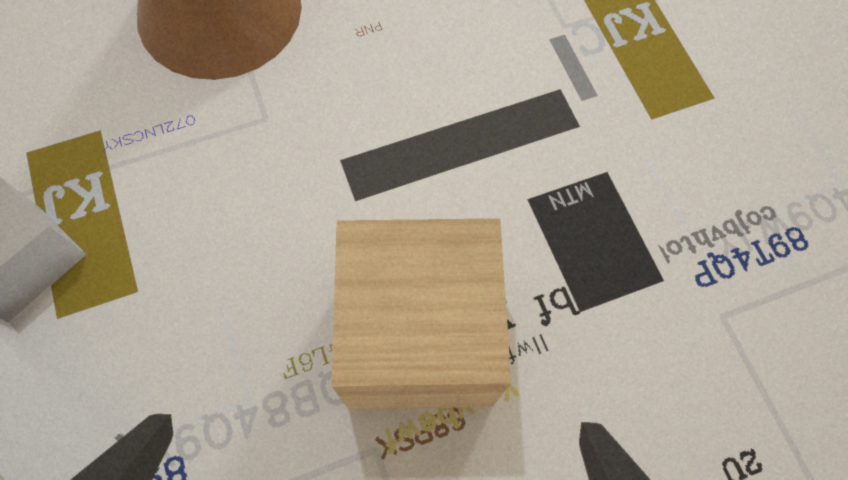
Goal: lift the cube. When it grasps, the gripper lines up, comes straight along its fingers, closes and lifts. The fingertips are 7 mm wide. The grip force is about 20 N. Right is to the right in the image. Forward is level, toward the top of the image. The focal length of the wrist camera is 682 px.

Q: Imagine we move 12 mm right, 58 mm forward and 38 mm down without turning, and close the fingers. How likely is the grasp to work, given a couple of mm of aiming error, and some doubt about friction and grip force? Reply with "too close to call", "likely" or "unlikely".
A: too close to call

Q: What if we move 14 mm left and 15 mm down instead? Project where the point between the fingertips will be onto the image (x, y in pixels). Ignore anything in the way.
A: (324, 433)

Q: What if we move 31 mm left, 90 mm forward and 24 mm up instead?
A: (254, 45)

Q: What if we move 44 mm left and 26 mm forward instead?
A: (203, 319)

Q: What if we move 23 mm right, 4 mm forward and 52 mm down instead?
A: (461, 432)

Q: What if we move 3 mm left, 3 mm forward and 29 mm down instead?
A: (373, 429)

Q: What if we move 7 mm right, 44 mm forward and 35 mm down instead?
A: (408, 290)
